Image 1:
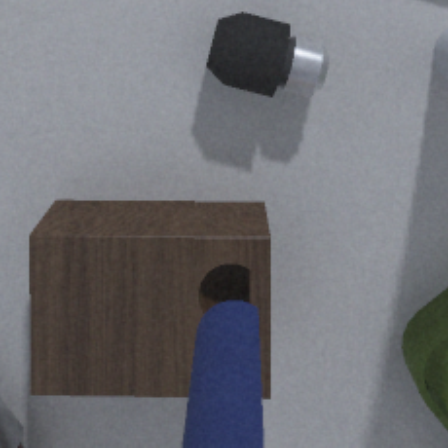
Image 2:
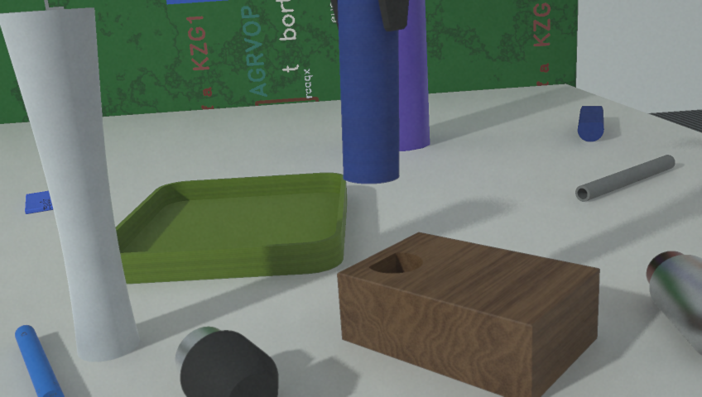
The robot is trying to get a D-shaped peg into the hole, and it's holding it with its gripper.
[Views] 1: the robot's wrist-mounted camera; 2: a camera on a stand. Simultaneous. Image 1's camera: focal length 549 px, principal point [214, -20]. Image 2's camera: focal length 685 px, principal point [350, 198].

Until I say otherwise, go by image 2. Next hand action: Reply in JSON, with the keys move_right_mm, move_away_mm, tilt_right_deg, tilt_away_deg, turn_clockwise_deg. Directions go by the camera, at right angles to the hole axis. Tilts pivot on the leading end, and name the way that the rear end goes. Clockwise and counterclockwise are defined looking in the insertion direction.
{"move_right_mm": 6.5, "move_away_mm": 7.0, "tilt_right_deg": -2, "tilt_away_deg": 0, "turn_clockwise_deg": 0}
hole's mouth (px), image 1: [231, 296]
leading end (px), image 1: [235, 339]
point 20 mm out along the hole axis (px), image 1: [231, 341]
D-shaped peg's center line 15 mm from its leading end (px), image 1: [234, 389]
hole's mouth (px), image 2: [395, 262]
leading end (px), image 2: [370, 176]
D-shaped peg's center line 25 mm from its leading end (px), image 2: [369, 99]
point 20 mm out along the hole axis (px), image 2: [392, 207]
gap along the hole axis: 33.2 mm
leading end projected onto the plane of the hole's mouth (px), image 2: [376, 271]
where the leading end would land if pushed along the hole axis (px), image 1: [233, 264]
